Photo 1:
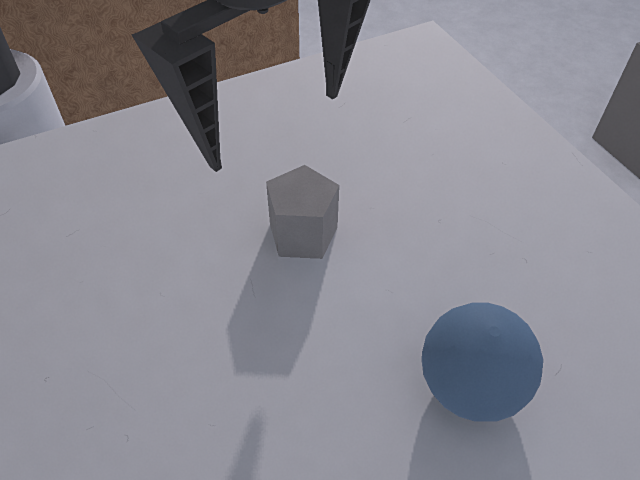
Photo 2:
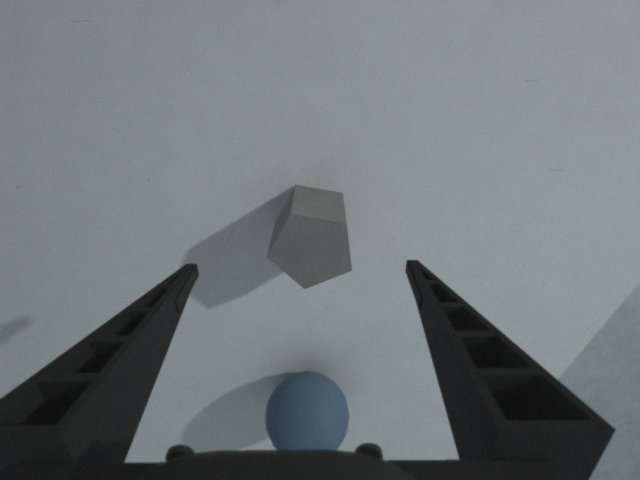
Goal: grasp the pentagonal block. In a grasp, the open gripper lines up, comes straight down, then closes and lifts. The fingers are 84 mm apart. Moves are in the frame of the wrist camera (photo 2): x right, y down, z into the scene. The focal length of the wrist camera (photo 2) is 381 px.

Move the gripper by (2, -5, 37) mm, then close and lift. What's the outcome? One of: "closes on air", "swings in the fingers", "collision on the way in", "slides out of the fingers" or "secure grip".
closes on air

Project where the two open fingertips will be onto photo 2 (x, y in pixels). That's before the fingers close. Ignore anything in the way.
(226, 254) and (394, 251)

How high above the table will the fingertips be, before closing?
48 mm

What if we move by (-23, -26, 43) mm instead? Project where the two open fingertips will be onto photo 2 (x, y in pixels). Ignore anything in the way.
(179, 212) and (342, 209)

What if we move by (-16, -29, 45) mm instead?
(195, 206) and (355, 203)

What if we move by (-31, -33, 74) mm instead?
(186, 204) and (326, 201)

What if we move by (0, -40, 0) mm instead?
(198, 171) and (405, 167)
